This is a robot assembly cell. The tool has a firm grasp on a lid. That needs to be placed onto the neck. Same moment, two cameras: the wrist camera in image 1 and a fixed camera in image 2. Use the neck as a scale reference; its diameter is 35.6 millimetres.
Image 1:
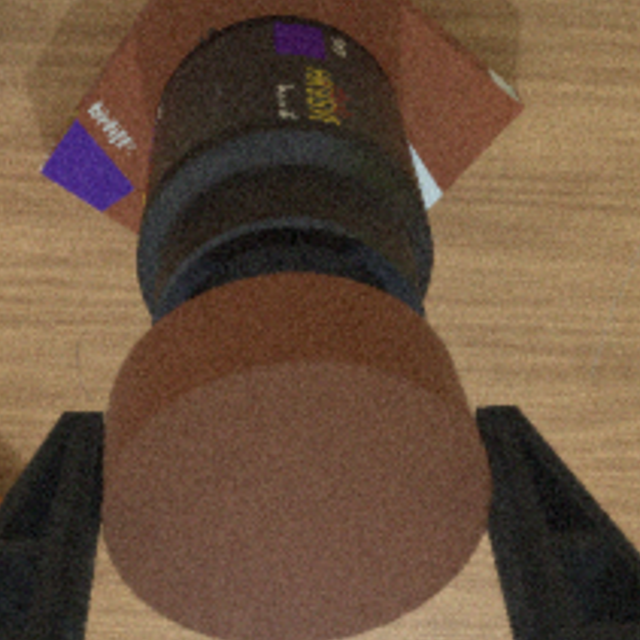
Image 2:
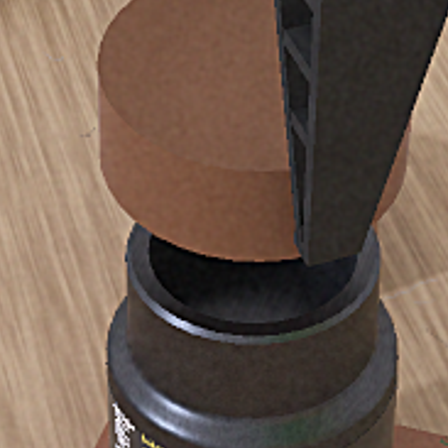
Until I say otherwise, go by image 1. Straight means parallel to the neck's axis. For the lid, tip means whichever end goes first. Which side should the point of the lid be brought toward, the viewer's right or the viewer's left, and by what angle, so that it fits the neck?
The viewer's right, 3°
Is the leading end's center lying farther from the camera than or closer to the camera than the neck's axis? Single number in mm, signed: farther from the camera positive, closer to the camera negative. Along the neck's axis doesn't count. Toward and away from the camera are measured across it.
0
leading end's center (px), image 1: [284, 425]
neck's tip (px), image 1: [288, 344]
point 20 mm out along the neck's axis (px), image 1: [294, 445]
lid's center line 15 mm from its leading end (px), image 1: [297, 514]
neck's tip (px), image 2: [253, 248]
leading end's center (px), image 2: [253, 151]
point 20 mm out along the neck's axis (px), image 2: [254, 136]
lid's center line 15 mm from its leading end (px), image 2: [256, 66]
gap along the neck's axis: 17 mm
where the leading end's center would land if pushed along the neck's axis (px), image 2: [252, 243]
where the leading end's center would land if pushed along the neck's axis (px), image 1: [280, 343]
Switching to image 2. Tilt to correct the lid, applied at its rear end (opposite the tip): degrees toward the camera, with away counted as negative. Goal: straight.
-3°
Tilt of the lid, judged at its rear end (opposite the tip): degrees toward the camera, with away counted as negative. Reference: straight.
3°
